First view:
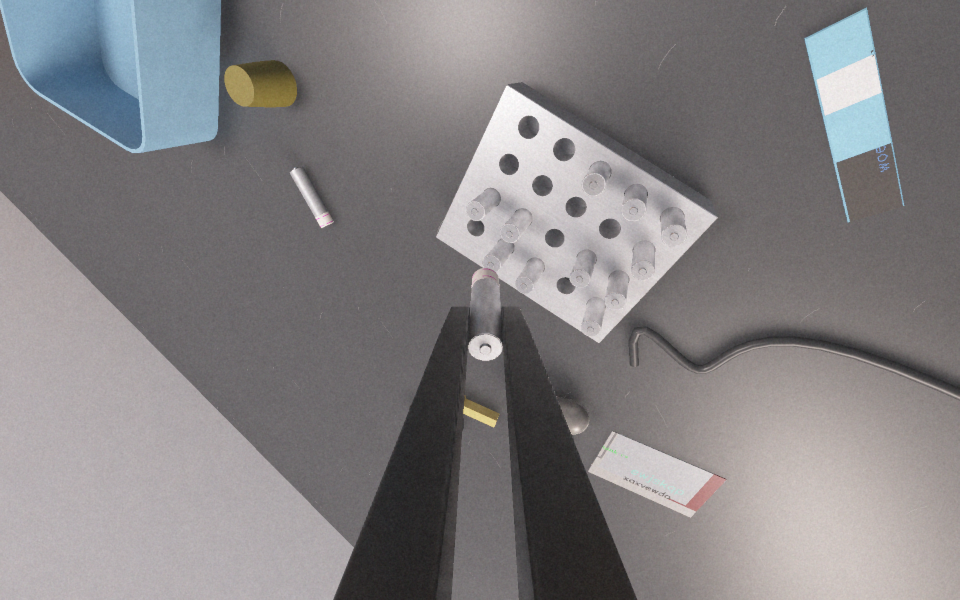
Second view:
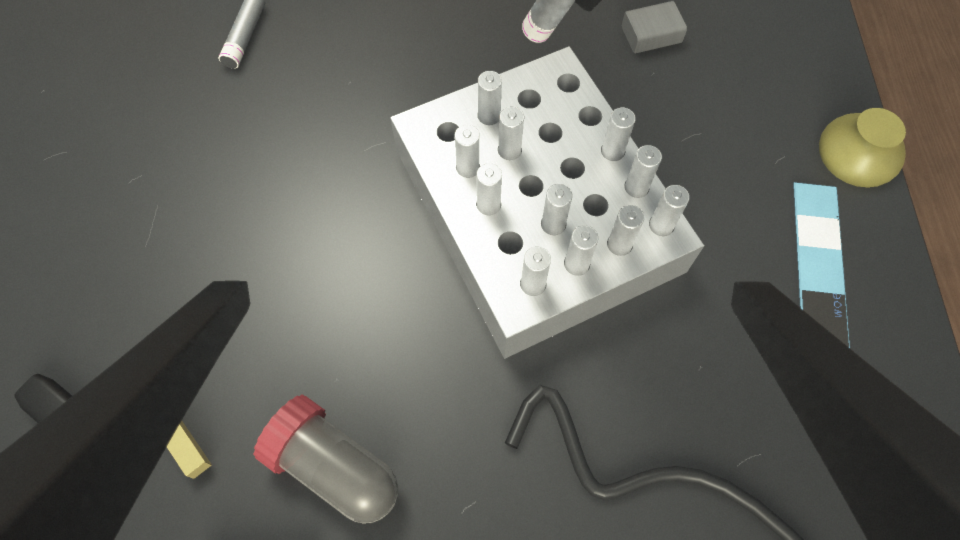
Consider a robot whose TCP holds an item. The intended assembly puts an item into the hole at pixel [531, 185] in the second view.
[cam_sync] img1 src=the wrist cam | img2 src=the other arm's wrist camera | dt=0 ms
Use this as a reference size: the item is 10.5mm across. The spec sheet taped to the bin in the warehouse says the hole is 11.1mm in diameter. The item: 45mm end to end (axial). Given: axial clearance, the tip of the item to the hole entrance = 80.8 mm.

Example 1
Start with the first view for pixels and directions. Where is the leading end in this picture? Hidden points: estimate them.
x=485, y=279
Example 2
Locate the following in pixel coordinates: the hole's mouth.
x=554, y=238
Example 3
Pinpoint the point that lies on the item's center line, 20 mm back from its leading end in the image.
x=485, y=306
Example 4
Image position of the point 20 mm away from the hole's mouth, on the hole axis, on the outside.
x=547, y=251
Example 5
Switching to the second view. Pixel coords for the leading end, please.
x=536, y=29
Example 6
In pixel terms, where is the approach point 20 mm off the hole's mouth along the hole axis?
x=534, y=161
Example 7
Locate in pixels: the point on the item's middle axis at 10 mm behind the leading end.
x=546, y=14
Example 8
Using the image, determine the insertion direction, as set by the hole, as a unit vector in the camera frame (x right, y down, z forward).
[0.00, 0.40, 0.92]
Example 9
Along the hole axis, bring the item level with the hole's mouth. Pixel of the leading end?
x=523, y=154
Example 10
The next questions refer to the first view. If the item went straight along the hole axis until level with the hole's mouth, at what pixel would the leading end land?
x=534, y=216
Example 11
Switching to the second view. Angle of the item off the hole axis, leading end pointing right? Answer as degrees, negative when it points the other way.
-16.8
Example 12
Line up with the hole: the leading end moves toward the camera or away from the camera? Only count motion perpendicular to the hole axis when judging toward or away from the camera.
Toward
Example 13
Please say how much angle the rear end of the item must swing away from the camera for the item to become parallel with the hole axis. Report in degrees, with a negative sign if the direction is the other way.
10.2
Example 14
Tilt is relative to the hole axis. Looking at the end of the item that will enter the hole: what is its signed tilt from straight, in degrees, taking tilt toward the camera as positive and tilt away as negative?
-10.2°
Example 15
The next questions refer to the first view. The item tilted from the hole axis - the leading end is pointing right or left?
Left
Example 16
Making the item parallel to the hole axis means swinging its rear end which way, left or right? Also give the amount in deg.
19.5° left
